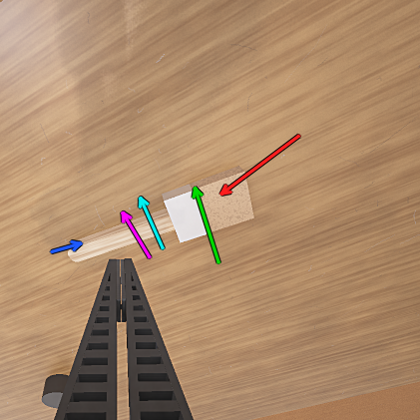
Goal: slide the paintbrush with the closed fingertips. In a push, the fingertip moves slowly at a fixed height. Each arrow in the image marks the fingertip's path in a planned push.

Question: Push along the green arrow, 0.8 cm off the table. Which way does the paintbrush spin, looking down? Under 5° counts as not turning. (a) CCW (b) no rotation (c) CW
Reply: a
